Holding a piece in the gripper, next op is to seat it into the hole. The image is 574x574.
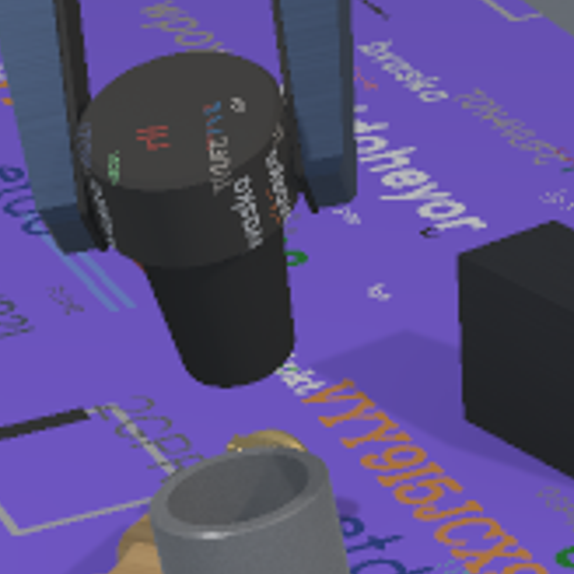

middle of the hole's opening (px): [238, 489]
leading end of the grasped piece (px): [238, 347]
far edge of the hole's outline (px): [231, 458]
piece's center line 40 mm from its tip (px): [187, 148]
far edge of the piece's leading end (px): [229, 310]
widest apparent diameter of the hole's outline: 146 px
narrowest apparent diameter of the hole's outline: 64 px
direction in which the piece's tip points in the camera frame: [0.13, 0.82, 0.56]
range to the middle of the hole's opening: 66.7 cm
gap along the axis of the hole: 23.4 mm
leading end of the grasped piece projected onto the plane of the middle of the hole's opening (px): [268, 484]
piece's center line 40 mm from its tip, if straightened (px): [185, 105]
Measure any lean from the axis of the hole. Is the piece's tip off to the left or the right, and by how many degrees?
The right, 2°
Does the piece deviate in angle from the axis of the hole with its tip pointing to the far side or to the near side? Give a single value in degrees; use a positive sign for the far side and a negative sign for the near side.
+18
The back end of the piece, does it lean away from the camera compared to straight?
No
